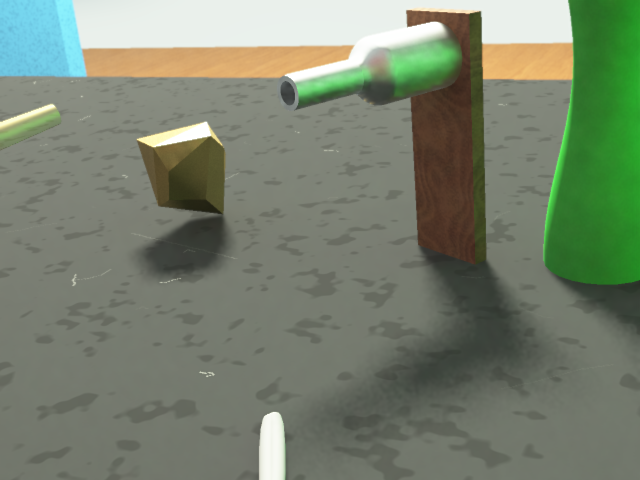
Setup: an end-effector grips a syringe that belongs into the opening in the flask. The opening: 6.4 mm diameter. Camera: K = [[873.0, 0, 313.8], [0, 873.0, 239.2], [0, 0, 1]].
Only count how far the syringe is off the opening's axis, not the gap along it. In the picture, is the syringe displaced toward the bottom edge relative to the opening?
No
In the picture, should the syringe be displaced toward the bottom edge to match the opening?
Yes
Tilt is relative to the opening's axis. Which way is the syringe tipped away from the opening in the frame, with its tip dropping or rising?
rising
